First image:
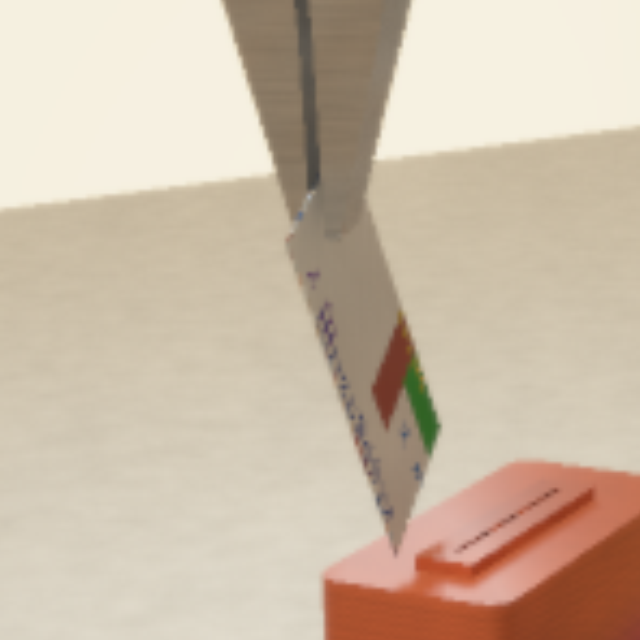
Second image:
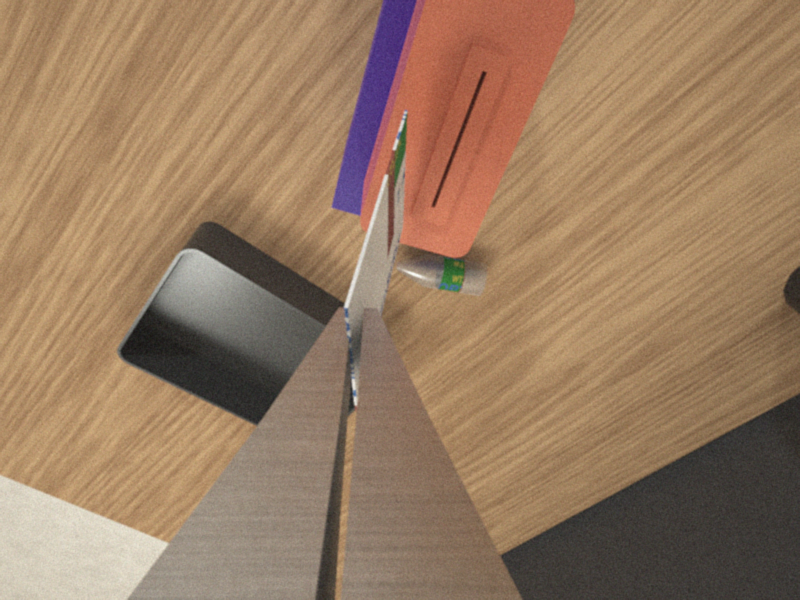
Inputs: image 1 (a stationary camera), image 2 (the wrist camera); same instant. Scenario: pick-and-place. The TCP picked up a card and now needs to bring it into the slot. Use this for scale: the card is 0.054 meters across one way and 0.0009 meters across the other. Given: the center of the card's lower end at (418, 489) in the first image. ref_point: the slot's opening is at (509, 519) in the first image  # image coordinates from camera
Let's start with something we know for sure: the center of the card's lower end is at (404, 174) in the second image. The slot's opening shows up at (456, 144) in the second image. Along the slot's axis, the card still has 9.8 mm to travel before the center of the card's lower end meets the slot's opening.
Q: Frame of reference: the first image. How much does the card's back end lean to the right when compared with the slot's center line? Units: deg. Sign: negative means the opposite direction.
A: -14
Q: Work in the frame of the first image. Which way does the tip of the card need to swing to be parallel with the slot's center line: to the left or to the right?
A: Left
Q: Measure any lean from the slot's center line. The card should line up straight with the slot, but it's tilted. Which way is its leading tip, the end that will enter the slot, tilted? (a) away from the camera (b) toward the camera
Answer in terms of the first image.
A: a
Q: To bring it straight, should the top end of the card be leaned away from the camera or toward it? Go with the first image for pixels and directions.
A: Lean it 16 degrees away from the camera.
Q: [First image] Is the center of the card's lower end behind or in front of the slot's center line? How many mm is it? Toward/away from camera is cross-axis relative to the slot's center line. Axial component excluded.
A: 4 mm in front
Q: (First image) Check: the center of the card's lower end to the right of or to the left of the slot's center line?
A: Left
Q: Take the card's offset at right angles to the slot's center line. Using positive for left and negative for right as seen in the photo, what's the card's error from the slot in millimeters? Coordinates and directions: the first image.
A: +22 mm
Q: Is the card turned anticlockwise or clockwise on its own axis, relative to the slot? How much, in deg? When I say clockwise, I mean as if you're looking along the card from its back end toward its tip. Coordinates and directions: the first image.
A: 15° anticlockwise
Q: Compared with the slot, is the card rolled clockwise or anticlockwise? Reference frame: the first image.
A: Anticlockwise
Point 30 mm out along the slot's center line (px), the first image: (507, 403)
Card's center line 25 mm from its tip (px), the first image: (390, 405)
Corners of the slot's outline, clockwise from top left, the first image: (454, 550), (553, 489), (559, 490), (460, 551)
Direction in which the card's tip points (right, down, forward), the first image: [0.23, 0.83, 0.52]
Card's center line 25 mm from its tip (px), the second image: (392, 218)
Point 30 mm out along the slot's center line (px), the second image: (467, 170)
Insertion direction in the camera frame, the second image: [-0.02, -0.55, 0.83]
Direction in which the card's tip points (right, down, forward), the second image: [0.17, -0.77, 0.61]
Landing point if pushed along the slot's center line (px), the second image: (403, 166)
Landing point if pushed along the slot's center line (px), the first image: (419, 526)
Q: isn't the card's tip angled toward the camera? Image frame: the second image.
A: yes
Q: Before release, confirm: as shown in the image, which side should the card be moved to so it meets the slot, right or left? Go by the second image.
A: Right
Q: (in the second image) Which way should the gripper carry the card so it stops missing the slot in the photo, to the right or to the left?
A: It should carry it to the right.
